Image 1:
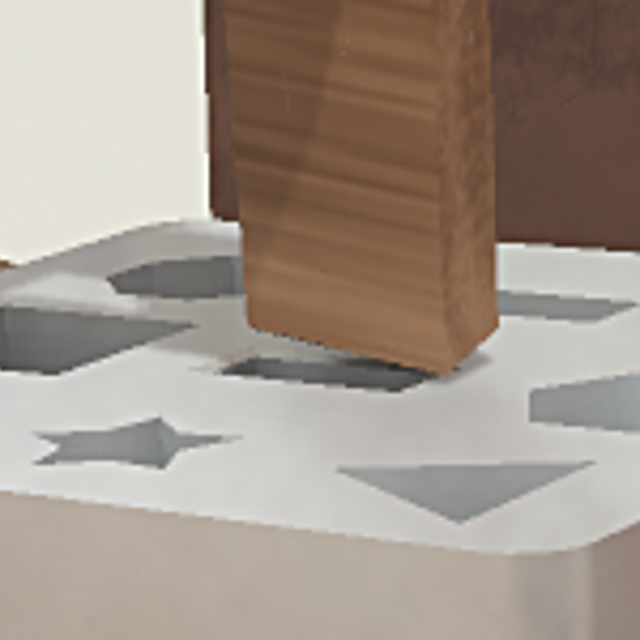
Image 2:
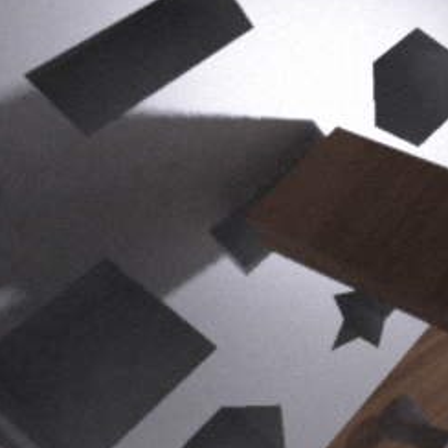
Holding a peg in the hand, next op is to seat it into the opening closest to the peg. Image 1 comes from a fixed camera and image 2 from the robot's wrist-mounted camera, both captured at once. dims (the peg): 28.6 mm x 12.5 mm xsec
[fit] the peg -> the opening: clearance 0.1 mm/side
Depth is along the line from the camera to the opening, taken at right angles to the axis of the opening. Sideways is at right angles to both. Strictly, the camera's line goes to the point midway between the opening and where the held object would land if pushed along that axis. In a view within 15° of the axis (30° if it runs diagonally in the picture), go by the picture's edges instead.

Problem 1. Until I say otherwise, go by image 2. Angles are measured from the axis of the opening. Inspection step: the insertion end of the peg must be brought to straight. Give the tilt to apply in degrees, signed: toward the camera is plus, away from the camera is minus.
-17°
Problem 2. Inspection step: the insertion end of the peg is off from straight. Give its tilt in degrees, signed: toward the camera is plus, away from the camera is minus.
17°
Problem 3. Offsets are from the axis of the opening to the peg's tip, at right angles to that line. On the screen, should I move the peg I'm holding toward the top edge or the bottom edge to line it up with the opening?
bottom
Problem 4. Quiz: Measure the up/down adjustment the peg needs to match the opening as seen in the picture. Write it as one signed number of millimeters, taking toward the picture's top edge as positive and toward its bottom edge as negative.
-6.0 mm
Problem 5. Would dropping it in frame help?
Yes
